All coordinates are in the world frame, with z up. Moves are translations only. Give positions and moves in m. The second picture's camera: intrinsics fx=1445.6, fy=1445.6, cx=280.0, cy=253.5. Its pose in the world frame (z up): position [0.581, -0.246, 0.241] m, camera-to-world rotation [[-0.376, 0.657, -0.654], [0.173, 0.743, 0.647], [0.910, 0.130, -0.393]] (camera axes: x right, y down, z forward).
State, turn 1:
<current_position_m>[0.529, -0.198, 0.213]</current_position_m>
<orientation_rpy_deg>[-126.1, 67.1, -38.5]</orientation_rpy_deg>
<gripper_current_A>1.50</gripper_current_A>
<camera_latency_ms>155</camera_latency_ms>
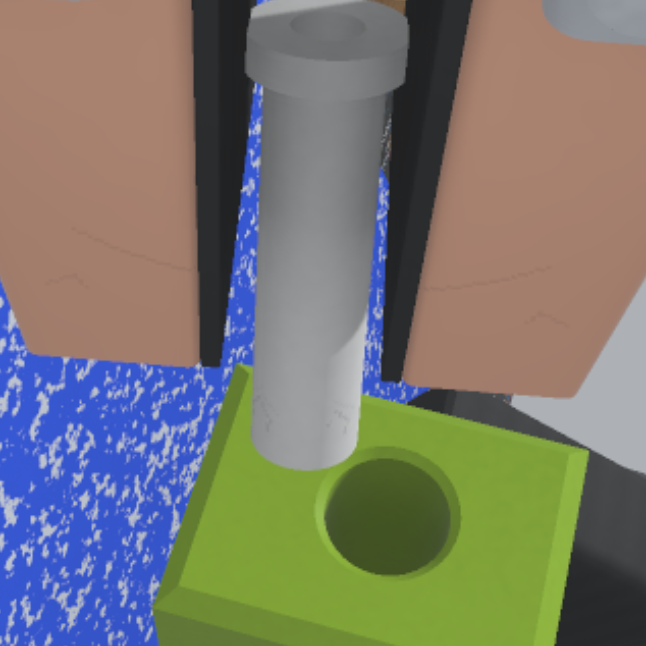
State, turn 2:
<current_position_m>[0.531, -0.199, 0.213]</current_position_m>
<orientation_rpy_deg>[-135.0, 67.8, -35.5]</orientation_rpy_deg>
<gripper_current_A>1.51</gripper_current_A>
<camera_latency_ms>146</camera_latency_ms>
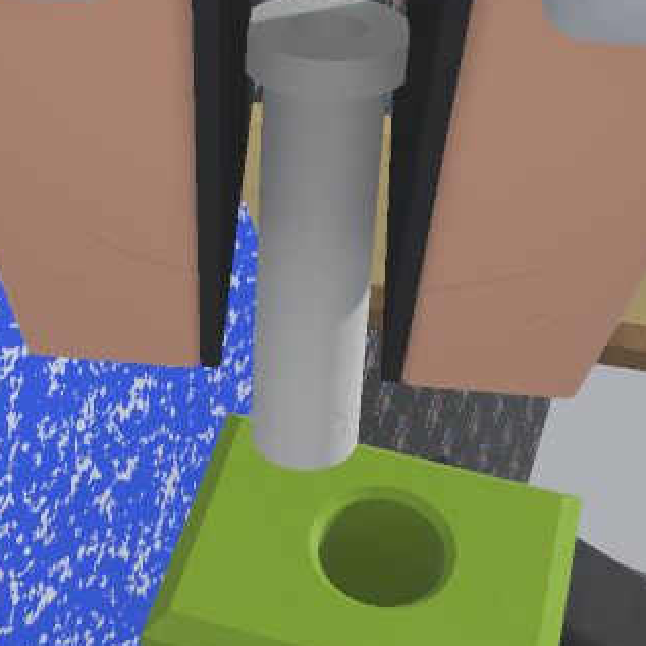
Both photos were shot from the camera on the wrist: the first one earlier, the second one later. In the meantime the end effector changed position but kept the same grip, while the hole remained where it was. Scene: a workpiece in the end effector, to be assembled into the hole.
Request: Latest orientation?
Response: [-135.0, 67.8, -35.5]
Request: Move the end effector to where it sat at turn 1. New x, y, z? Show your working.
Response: Now at [0.531, -0.199, 0.213]
Move by [-0.002, 0.001, 0.000]
x: 0.531 - 0.002 = 0.529
y: -0.199 + 0.001 = -0.198
z: 0.213 + 0.000 = 0.213
Answer: [0.529, -0.198, 0.213]
